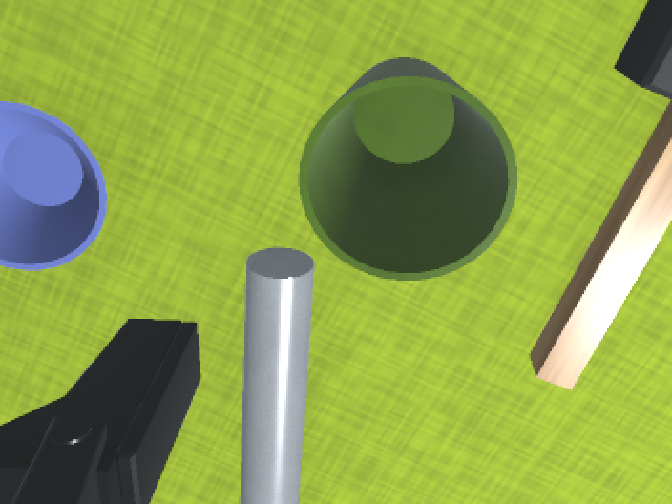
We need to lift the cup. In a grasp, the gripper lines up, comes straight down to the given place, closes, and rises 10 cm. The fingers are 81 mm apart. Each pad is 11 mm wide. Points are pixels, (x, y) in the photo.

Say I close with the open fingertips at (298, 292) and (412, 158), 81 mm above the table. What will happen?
It's held firmly, and lifts cleanly.
